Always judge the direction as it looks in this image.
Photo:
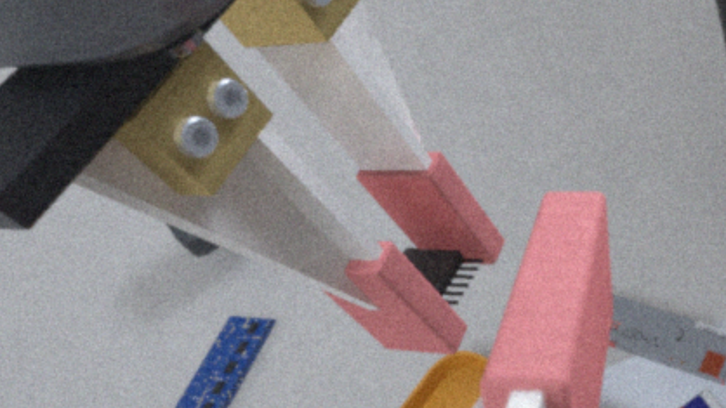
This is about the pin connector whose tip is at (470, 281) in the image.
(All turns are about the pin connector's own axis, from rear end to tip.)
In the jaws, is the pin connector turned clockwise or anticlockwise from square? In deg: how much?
Clockwise, 9 degrees
